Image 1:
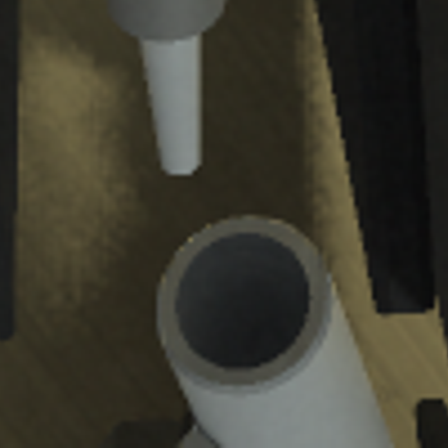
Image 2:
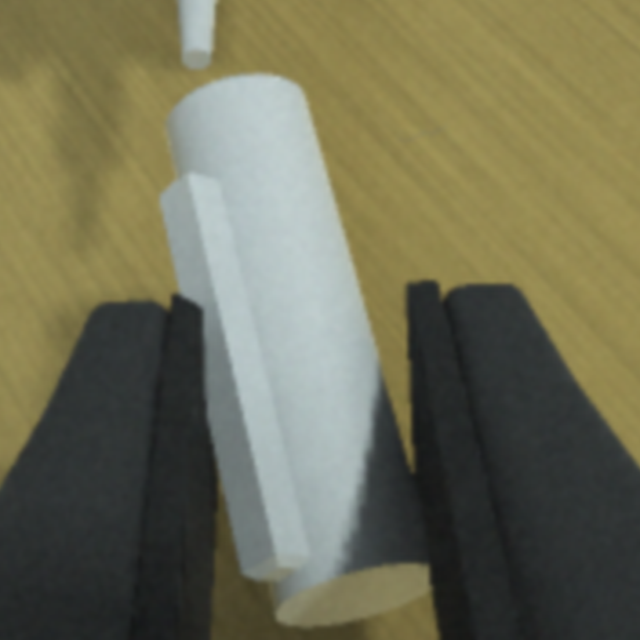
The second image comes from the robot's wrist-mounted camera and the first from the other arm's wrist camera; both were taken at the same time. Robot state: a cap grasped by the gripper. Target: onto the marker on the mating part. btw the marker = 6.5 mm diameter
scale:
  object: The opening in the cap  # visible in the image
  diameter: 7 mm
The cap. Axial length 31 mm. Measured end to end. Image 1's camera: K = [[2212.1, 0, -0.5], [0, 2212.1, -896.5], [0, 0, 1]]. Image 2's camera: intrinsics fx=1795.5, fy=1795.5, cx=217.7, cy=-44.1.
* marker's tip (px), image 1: (180, 160)
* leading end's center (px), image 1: (242, 299)
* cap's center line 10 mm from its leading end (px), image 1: (285, 402)
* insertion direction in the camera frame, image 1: [-0.10, -0.94, -0.33]
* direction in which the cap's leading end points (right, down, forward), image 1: [-0.28, -0.82, -0.50]
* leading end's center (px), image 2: (234, 111)
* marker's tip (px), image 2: (196, 59)
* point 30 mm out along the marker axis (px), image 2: (197, 447)
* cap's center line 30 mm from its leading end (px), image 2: (353, 574)
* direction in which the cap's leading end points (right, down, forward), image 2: [-0.21, -0.79, 0.57]
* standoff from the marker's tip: 7.0 mm
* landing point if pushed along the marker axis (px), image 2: (232, 34)
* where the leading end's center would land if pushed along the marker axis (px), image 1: (234, 192)
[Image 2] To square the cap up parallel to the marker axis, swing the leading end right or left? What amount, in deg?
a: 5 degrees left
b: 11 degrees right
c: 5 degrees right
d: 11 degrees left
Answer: b
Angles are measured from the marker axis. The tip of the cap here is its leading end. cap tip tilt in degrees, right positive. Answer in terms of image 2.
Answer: -11
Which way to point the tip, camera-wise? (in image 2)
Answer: Away from the camera.
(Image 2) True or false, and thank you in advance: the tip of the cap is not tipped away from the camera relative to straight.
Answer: True
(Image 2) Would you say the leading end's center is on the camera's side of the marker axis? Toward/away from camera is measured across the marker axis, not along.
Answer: yes
